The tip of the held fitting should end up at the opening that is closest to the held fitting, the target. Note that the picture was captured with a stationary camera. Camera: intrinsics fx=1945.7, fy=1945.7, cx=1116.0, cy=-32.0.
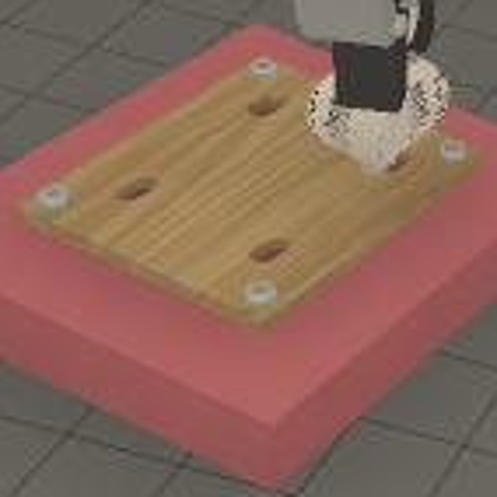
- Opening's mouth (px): (392, 160)
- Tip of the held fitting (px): (378, 163)
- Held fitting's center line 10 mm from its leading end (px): (378, 129)
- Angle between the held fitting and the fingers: 3°
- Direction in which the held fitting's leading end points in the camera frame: [-0.21, 0.83, 0.52]
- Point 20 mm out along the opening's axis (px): (394, 90)

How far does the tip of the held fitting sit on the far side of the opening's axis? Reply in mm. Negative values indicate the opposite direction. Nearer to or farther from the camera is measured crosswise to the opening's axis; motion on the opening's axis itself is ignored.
-4.2

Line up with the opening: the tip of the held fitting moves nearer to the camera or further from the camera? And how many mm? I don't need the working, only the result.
Further, 4.2 mm

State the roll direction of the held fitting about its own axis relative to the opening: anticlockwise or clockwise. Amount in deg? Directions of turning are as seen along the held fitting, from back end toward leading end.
Hard to tell from this view: probably between 11° clockwise and 24° anticlockwise. I'd look again from closer, or from another side.

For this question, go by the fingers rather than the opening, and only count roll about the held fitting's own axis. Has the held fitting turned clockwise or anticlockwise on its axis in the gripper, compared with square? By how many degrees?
Can't tell exactly from this view: somewhere between 37° clockwise and 1° clockwise. I'd look again from closer, or from another side.

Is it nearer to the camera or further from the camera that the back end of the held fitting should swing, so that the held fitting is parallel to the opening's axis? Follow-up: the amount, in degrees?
Further, 3°
